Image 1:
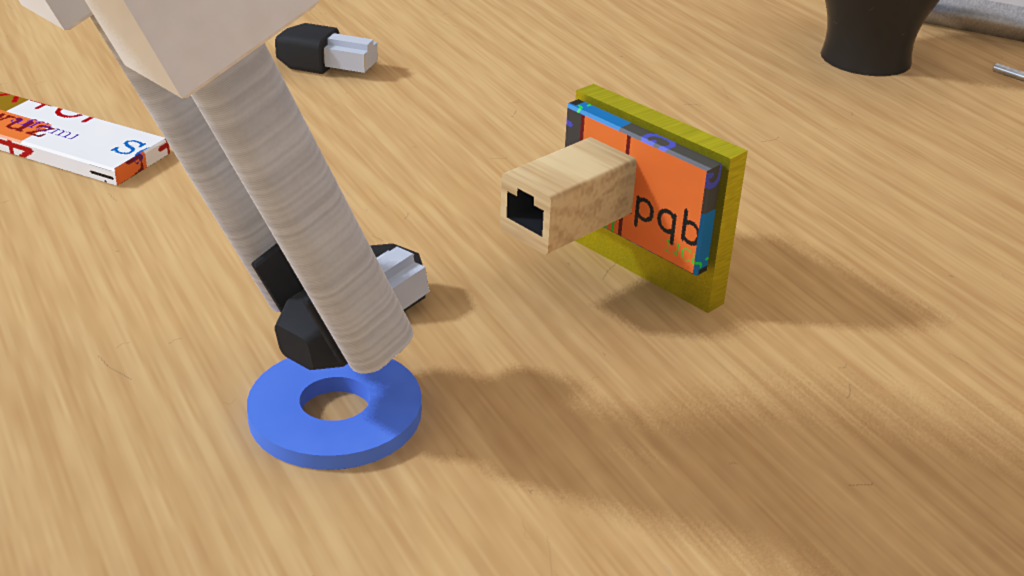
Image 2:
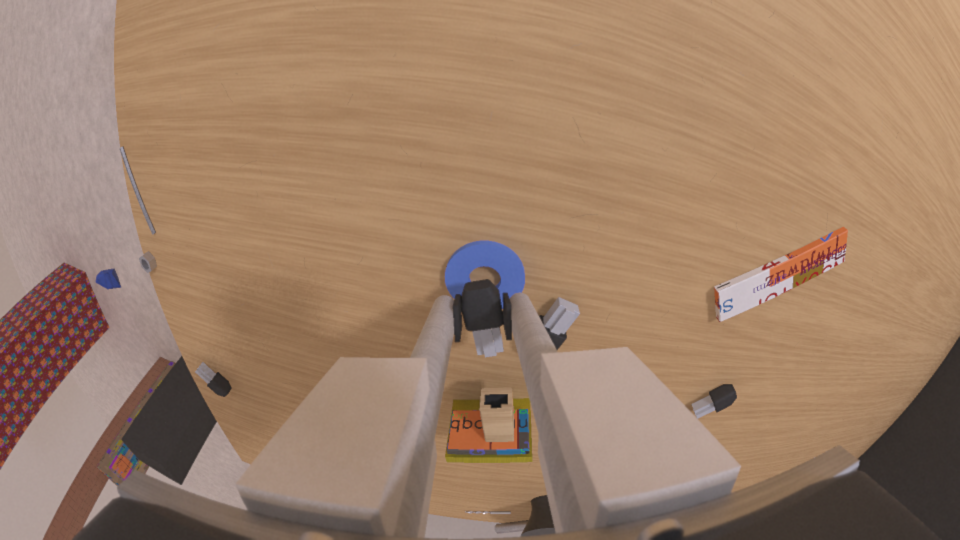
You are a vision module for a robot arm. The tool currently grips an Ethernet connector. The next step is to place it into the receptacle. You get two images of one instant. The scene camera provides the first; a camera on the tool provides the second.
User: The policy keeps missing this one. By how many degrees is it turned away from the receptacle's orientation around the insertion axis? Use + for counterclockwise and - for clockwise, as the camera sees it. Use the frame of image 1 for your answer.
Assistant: 4°
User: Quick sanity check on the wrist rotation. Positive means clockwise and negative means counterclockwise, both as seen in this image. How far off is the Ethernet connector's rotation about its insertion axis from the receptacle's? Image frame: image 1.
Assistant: -4°
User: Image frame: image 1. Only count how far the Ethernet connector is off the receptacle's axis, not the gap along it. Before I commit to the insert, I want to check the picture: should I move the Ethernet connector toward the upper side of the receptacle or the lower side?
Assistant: Move it toward the upper side in the picture.
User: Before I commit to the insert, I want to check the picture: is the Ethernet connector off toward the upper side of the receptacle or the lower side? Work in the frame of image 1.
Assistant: It's off toward the lower side in the picture.
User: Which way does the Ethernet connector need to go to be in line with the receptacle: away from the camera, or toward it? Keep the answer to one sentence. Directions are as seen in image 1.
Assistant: It needs to go toward the camera.
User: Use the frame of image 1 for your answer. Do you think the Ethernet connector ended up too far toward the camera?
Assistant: No
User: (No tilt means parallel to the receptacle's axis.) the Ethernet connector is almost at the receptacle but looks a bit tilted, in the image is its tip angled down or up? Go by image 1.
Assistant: its tip is angled up.
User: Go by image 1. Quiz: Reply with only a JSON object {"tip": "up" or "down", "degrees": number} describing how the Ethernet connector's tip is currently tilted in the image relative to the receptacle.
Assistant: {"tip": "up", "degrees": 8}
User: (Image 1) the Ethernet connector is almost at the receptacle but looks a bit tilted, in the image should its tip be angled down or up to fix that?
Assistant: its tip should be angled down.
